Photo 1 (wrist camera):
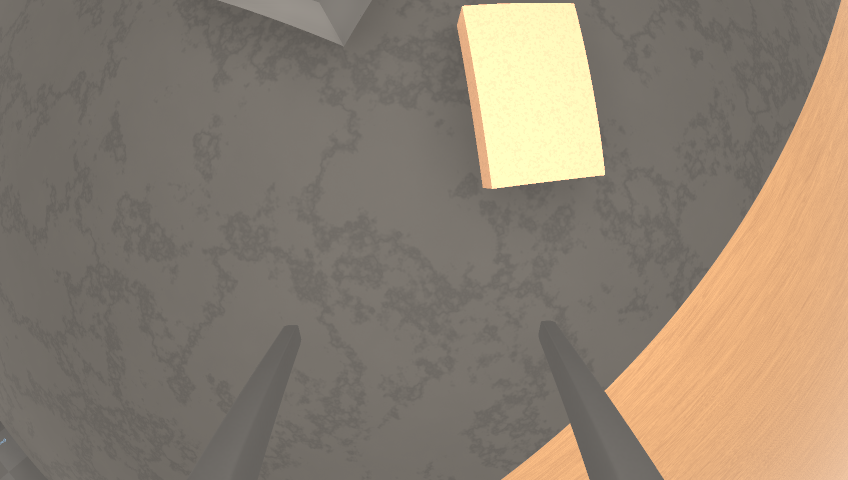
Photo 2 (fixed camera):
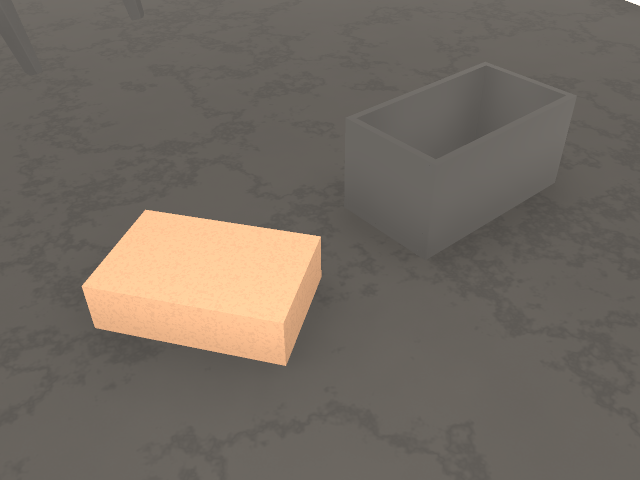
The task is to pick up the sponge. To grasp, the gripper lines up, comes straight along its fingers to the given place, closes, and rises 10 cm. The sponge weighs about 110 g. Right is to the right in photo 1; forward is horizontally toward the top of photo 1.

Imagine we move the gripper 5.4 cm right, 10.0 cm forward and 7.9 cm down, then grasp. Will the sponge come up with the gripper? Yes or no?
Yes

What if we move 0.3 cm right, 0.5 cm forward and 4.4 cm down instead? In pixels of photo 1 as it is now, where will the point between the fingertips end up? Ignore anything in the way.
(426, 279)

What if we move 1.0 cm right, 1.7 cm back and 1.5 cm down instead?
(446, 360)

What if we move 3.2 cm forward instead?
(419, 228)

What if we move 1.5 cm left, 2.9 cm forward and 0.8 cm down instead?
(369, 236)
